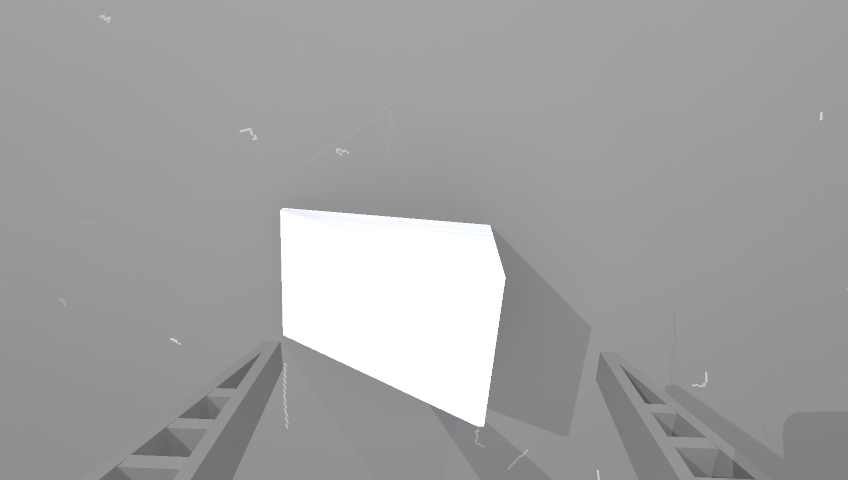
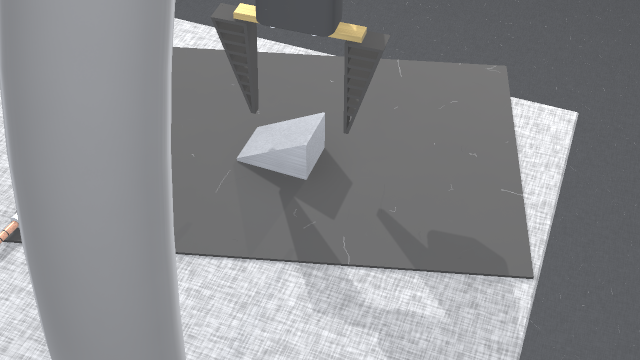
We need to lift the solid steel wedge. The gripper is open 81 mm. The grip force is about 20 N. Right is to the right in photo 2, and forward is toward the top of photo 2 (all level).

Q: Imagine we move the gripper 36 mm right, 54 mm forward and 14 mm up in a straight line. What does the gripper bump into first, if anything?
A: Nothing
